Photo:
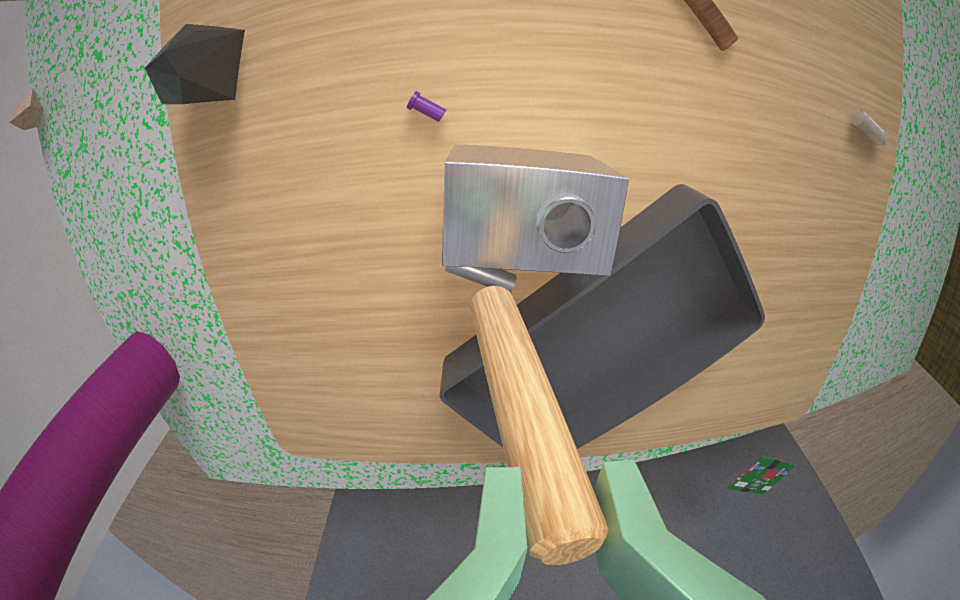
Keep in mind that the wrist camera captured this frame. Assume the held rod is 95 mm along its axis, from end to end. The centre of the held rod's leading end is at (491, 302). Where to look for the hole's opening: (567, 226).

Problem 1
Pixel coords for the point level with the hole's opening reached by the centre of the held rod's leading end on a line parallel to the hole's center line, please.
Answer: (491, 299)
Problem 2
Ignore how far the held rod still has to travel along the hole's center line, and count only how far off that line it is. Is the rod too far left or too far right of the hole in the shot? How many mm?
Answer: Left, 33 mm
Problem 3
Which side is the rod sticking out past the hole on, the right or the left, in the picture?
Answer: left
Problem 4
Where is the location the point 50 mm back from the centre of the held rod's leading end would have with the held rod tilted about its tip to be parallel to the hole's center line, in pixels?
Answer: (496, 397)
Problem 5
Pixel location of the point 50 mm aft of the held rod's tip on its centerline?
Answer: (522, 398)
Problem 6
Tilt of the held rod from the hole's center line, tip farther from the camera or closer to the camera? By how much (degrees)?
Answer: closer, 3°
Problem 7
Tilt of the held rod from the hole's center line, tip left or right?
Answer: left
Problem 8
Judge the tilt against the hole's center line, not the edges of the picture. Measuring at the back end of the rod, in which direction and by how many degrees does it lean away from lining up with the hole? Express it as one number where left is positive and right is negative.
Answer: -7°
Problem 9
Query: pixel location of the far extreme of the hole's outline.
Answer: (572, 247)
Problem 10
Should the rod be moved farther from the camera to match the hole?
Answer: No
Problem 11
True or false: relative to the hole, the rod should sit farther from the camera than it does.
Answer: False
